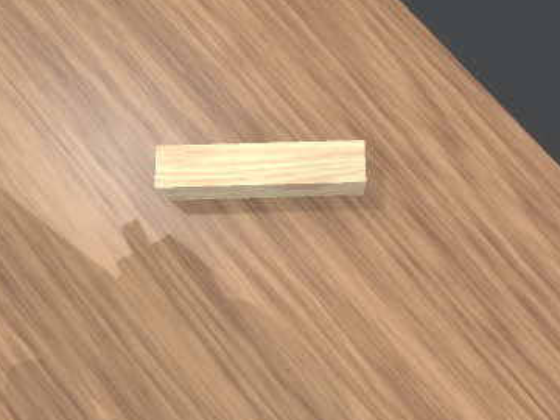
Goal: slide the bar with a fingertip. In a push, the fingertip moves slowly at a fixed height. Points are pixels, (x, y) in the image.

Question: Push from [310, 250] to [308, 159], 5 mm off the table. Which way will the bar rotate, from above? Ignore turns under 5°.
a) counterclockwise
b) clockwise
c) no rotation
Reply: a
